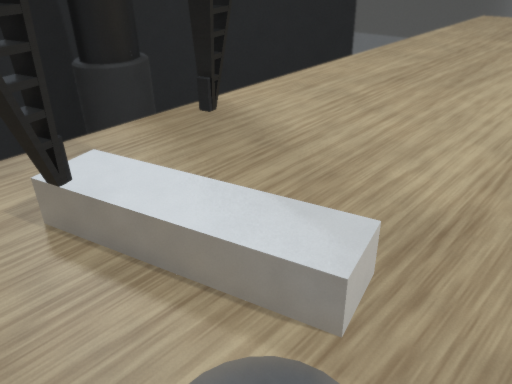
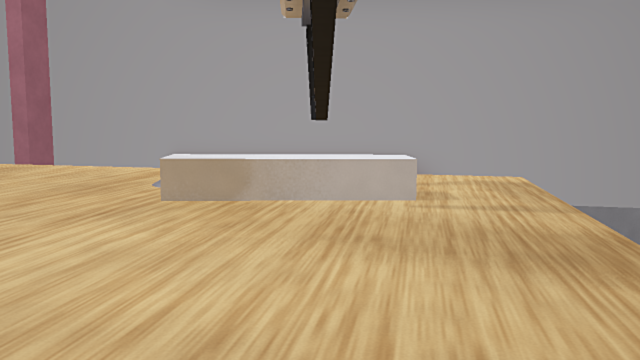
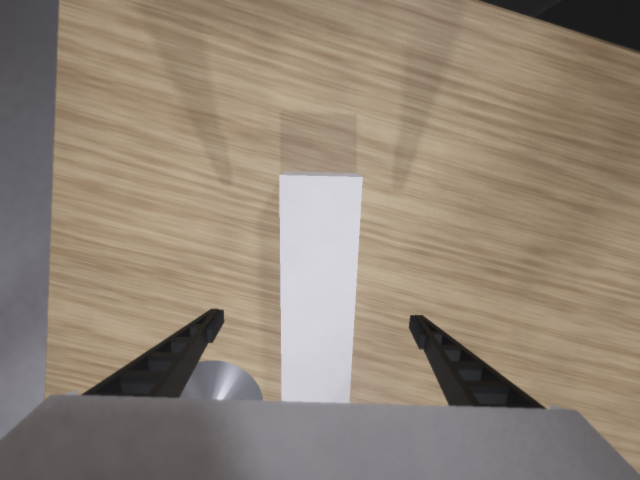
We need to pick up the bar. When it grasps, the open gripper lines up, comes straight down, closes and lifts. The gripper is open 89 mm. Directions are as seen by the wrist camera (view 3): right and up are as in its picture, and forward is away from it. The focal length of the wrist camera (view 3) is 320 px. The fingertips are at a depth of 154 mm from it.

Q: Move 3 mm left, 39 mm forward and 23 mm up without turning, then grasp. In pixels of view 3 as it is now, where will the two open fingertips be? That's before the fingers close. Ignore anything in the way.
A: (239, 262) and (387, 267)

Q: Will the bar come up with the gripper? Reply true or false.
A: true
